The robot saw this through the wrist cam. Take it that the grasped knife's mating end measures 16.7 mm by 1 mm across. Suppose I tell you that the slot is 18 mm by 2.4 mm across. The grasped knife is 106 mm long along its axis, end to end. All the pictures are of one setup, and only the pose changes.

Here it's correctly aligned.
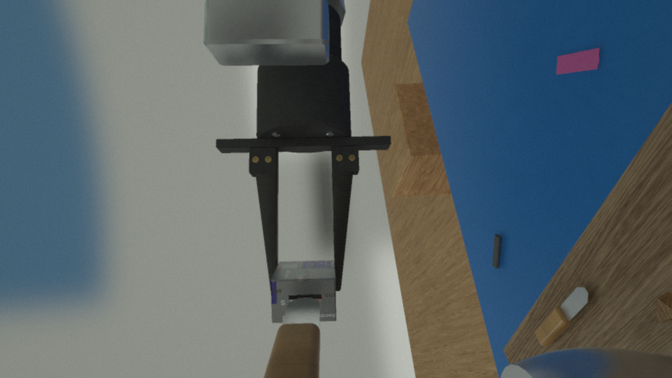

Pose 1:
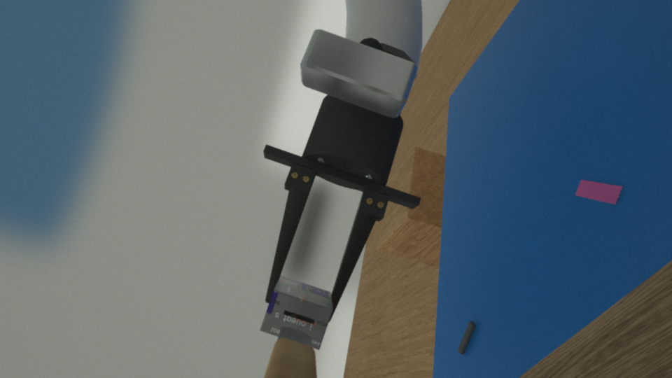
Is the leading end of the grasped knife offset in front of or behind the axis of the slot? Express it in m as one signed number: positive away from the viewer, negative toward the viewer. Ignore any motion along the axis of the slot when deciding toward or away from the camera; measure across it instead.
0.004
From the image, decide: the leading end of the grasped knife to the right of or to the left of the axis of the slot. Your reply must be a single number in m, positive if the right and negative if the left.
0.000
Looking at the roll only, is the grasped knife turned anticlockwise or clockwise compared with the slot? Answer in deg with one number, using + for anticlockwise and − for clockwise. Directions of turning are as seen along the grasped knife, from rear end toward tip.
-0.6
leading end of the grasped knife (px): (296, 329)
